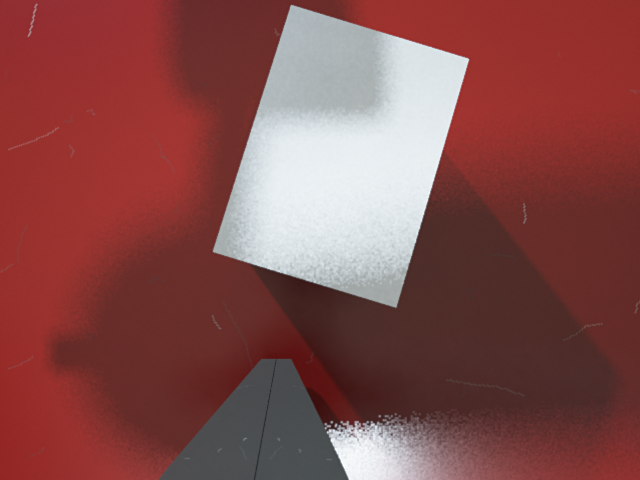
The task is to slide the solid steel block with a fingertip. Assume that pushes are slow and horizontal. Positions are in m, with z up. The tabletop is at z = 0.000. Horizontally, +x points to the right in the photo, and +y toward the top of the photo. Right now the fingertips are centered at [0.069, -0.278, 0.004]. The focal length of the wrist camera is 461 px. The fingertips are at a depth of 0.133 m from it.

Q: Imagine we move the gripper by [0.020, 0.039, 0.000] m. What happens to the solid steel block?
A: It slides, and turns counterclockwise by about 15° (seen from above).
